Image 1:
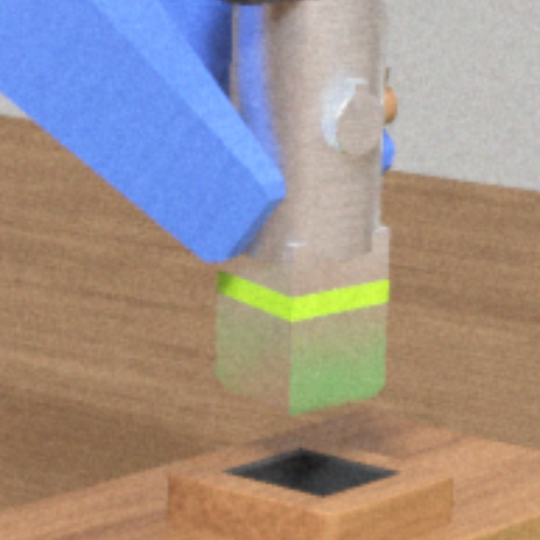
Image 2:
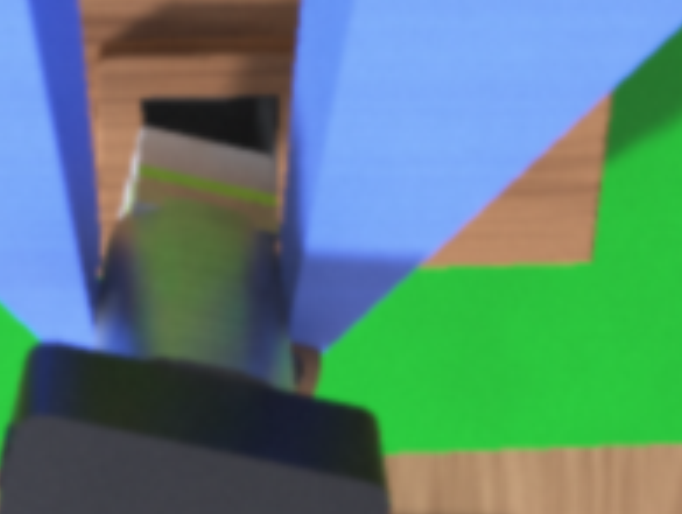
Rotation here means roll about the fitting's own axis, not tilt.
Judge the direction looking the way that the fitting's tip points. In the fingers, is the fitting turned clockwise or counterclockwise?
Clockwise
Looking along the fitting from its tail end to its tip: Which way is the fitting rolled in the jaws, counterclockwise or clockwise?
Clockwise
